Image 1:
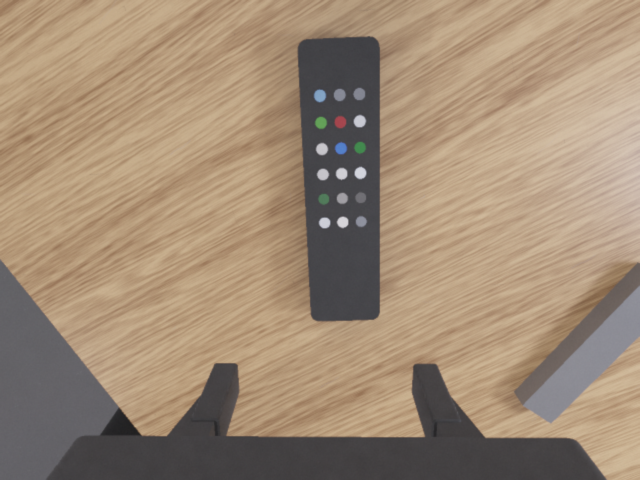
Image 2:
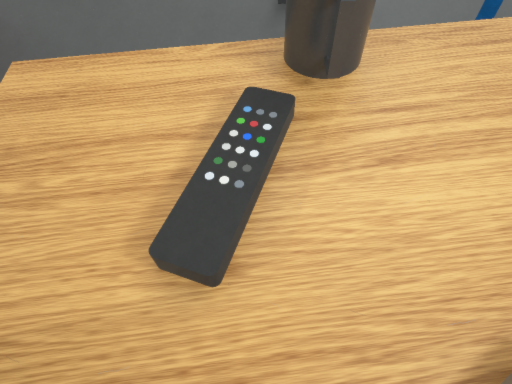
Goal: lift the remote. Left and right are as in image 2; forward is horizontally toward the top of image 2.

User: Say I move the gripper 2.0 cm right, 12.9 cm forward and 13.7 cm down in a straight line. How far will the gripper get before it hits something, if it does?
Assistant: All the way
